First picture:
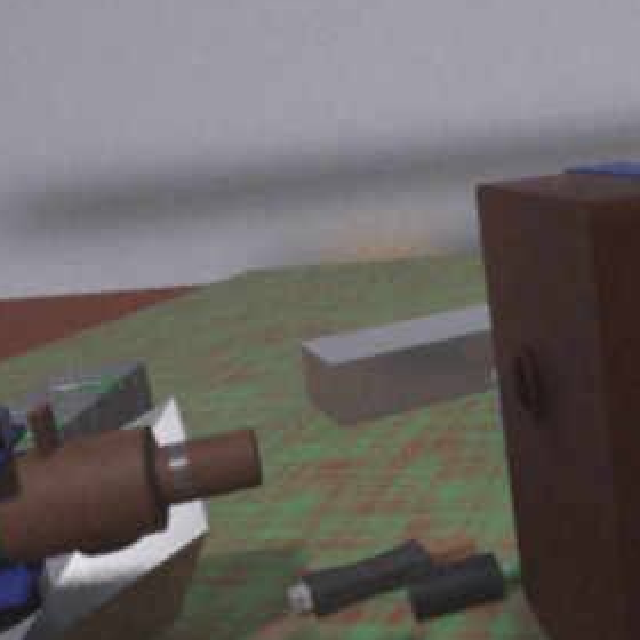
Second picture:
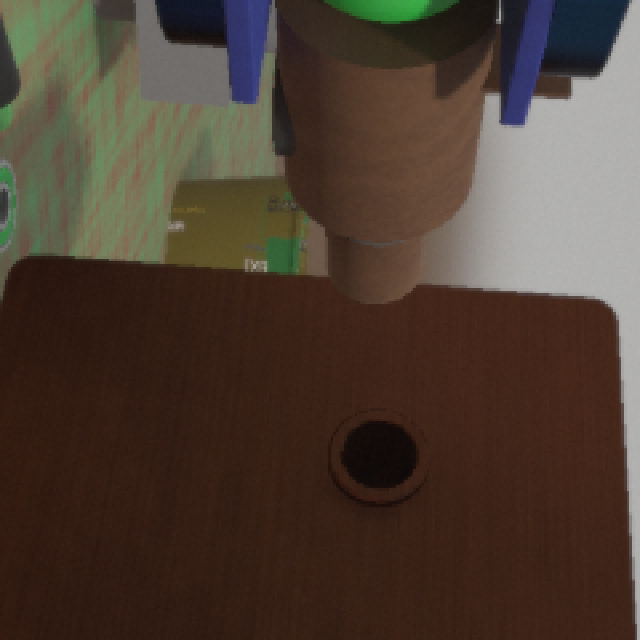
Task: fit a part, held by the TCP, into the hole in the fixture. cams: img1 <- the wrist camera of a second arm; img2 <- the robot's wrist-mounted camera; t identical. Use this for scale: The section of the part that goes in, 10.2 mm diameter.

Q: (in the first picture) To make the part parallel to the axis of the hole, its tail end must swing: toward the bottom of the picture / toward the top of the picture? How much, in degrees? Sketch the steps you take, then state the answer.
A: Leading end at (257, 456)
30 mm back along its center line: (64, 498)
If it were straight, that would be at (62, 493)
The difference has a component of 4.6 px toward the bottom of the picture
At about 6.31 px/mm, that's 4.6 / 6.31 = 0.7 mm
Its tail end leans asin(0.7 / 30) = 1° that way, so its leading end points toward the top of the picture
=> 1° up
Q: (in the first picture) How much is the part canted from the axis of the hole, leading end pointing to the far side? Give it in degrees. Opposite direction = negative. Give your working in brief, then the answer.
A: If it were straight, the part would be seen about 94° from end-on
It's seen about 94° from end-on
Its tail end leans 94 - 94 = 0°
=> 0
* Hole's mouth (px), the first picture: (522, 386)
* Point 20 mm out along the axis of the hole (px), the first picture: (413, 406)
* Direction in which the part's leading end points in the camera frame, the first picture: [0.95, -0.18, 0.25]
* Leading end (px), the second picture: (374, 265)
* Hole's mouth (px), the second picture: (379, 453)
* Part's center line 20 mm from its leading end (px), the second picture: (380, 137)
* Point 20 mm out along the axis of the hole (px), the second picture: (388, 383)
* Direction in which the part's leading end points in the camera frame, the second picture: [-0.03, 0.52, 0.85]
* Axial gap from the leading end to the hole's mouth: 47.2 mm
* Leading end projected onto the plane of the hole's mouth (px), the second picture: (356, 460)
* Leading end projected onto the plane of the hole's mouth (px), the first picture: (526, 404)
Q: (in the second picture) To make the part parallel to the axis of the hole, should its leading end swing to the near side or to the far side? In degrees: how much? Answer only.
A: 0°
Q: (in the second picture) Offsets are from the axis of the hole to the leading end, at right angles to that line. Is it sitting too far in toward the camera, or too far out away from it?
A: Too far in toward the camera
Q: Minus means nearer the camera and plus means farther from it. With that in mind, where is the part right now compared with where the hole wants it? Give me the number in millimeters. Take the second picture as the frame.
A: -1.5 mm
